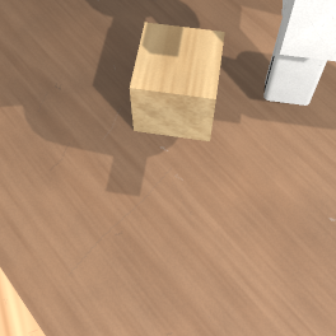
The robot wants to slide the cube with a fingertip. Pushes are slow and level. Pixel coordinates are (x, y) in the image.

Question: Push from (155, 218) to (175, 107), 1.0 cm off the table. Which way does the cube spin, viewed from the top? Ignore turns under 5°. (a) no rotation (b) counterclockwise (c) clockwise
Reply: a
